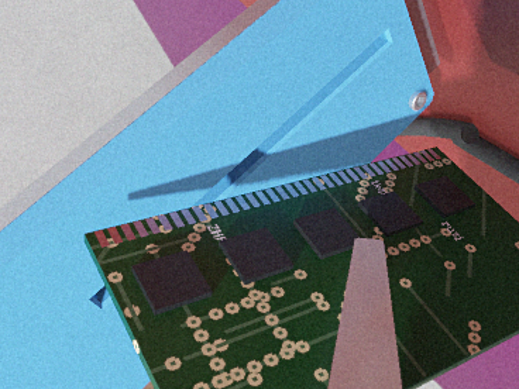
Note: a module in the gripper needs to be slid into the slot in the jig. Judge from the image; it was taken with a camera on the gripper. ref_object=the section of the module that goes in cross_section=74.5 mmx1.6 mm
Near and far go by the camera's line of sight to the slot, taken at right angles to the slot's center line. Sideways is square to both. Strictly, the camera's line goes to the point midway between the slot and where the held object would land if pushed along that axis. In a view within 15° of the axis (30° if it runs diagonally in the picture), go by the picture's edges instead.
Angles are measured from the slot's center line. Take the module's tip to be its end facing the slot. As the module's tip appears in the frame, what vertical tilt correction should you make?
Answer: Tip tilted down
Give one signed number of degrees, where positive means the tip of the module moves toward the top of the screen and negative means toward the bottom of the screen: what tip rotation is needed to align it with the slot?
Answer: -9
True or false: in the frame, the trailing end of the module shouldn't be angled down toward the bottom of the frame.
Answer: True
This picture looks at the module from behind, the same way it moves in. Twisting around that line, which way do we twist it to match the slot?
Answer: Counterclockwise.
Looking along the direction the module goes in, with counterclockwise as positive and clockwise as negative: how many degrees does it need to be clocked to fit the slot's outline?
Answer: 35°
